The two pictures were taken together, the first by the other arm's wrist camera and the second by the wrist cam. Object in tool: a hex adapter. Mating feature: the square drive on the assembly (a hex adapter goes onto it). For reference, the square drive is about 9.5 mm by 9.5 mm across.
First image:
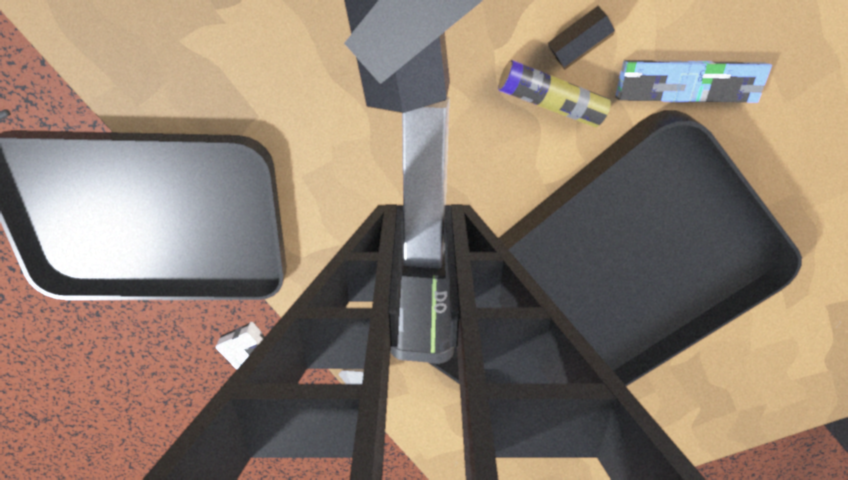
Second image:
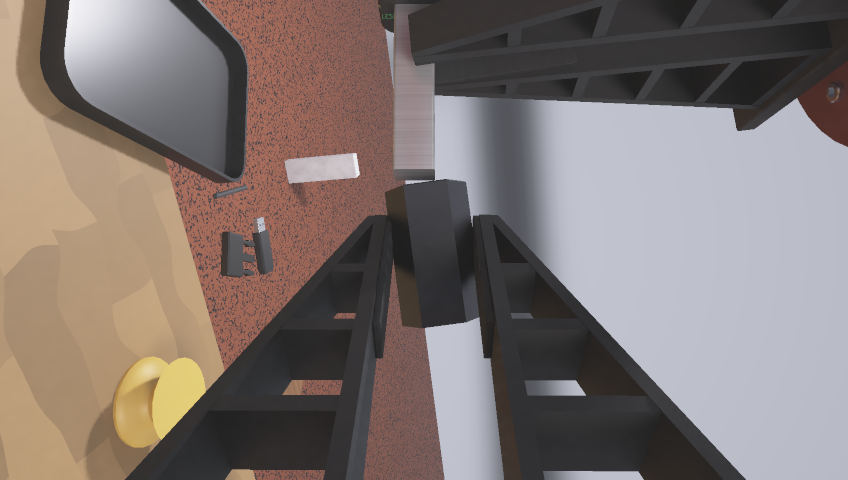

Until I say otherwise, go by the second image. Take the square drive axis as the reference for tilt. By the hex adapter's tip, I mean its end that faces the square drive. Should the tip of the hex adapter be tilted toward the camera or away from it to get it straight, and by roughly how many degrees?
Away from the camera, 7°

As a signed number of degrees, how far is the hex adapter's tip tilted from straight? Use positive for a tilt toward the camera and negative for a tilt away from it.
+7°

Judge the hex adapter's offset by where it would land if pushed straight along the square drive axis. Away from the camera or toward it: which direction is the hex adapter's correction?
Toward the camera.

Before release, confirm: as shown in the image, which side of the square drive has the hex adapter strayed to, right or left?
Right

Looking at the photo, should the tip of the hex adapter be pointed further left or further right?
It should be pointed further right.
